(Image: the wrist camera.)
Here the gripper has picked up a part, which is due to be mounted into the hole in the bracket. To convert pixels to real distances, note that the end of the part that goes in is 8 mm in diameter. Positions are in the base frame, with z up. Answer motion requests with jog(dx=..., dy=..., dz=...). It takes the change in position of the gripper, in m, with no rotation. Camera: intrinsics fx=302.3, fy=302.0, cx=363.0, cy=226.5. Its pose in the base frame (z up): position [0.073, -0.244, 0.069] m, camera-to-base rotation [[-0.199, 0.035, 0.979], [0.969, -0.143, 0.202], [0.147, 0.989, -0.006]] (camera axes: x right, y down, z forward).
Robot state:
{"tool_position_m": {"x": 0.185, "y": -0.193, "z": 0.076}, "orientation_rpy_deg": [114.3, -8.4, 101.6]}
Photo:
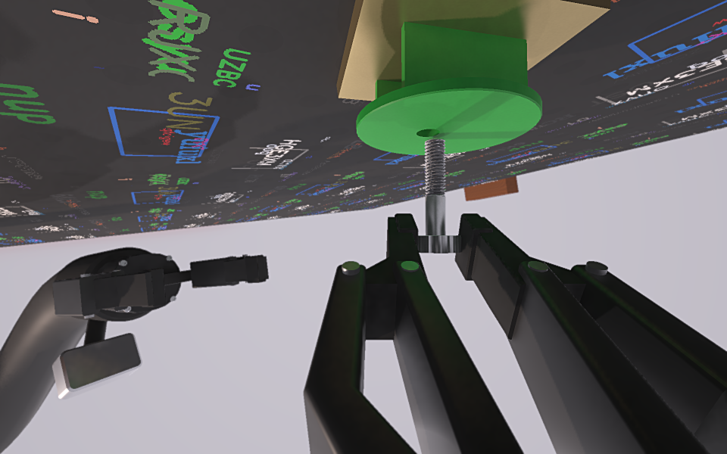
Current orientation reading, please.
[114.3, -8.4, 101.6]

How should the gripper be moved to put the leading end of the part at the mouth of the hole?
jog(dx=-0.003, dy=-0.004, dz=-0.002)
